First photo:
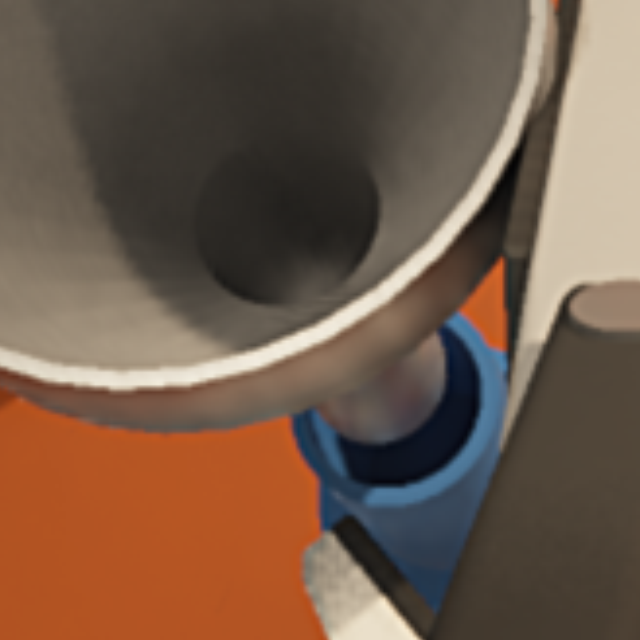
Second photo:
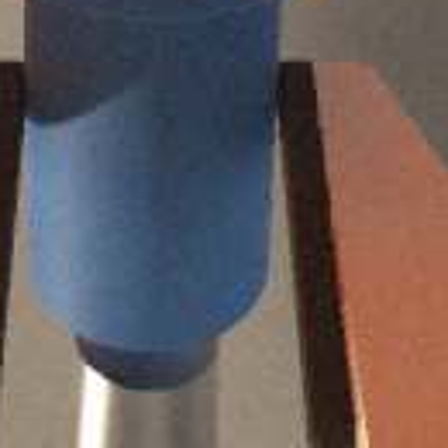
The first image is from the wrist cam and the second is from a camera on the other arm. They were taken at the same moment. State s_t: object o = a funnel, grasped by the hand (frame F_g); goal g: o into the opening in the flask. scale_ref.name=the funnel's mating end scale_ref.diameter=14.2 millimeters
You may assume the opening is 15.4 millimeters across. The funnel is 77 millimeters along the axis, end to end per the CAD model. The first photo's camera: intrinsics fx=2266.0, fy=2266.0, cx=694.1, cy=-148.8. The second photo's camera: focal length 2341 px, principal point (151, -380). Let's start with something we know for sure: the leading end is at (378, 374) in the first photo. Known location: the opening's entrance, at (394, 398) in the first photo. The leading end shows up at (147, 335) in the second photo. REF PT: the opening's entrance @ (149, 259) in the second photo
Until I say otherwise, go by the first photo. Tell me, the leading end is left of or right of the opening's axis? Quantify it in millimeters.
Right, 0.1 mm
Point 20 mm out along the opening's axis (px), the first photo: (349, 337)
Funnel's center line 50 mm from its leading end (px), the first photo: (265, 177)
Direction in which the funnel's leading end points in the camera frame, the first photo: [0.02, 0.46, 0.89]
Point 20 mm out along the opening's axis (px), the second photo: (146, 437)
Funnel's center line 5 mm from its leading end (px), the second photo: (144, 380)
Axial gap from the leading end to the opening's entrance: 8.2 mm
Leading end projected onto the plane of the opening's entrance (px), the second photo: (148, 260)
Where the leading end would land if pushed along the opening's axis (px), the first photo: (395, 398)
